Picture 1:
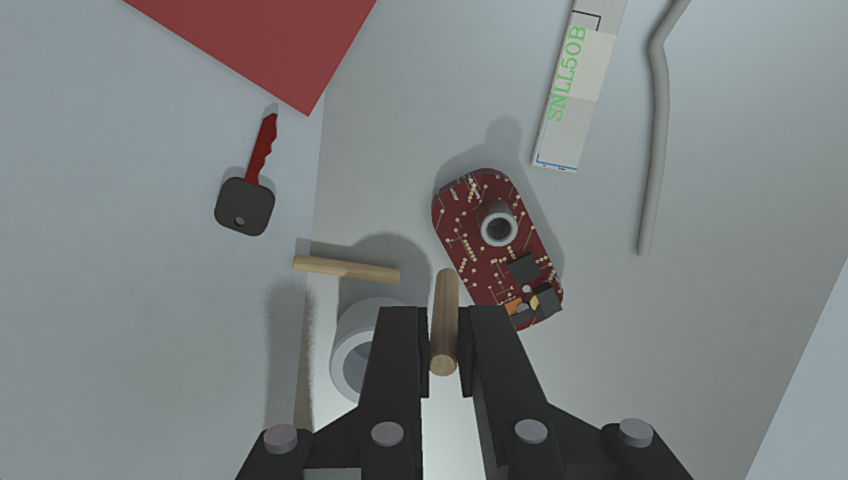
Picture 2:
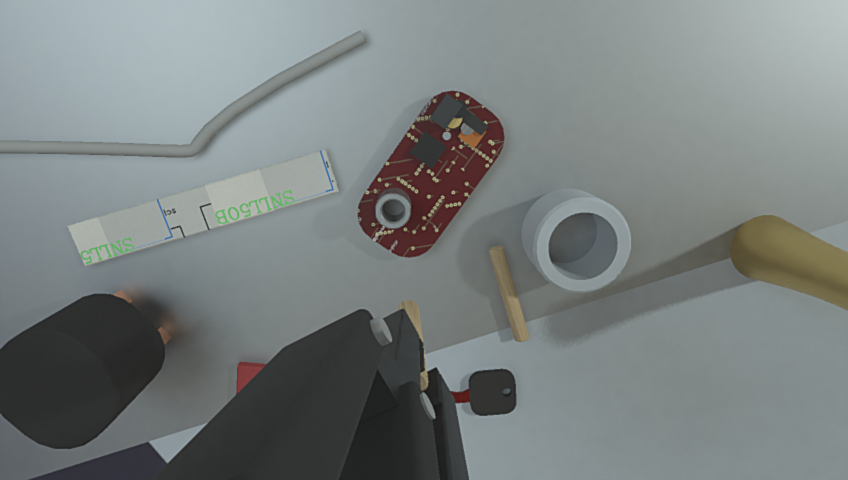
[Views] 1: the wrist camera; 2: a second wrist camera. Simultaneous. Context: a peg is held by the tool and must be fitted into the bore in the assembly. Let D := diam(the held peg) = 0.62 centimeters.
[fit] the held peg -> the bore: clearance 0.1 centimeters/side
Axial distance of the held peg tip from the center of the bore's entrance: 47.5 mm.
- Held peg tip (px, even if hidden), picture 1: x=447, y=277
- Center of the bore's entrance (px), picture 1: x=499, y=229
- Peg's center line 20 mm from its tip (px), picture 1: x=445, y=313
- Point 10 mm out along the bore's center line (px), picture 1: x=503, y=240
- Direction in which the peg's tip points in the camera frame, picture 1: [0.06, -0.37, 0.93]
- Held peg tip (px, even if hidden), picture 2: x=408, y=308
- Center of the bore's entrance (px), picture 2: x=392, y=211
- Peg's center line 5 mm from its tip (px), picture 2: x=408, y=316
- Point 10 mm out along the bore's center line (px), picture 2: x=391, y=216
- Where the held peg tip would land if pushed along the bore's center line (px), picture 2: x=408, y=265
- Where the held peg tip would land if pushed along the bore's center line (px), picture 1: x=439, y=218
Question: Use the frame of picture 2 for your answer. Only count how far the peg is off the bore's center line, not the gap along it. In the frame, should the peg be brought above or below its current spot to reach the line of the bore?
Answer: Above
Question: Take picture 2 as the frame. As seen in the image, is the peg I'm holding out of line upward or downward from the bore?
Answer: downward
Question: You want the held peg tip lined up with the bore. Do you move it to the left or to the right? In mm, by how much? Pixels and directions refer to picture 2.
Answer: Left, 5.7 mm
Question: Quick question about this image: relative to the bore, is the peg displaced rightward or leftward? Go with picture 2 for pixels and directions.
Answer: It's displaced rightward.
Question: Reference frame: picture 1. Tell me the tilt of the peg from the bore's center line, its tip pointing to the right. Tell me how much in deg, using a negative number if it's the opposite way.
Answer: +4.8
